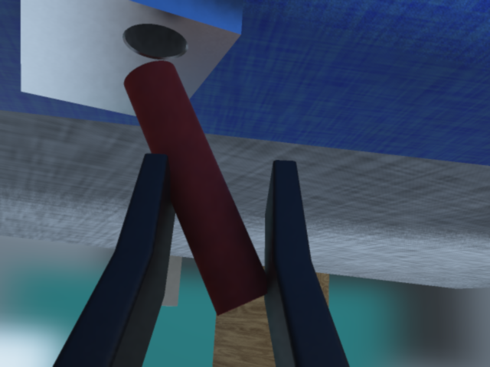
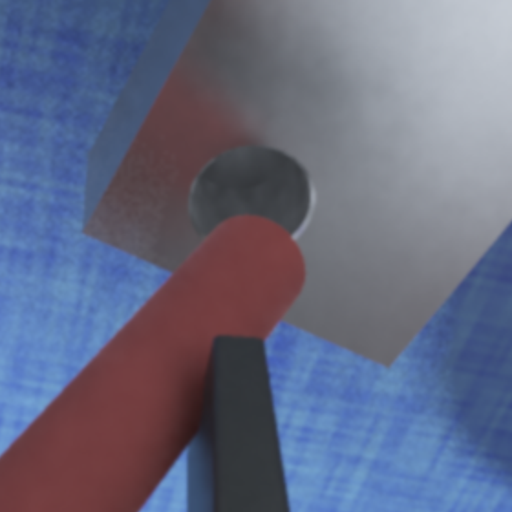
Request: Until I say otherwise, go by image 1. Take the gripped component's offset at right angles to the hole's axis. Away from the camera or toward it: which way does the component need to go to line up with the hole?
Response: away

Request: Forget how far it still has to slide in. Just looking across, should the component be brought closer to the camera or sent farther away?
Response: farther away

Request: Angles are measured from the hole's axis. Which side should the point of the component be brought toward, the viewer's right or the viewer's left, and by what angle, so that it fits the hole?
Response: The viewer's right, 26.2°
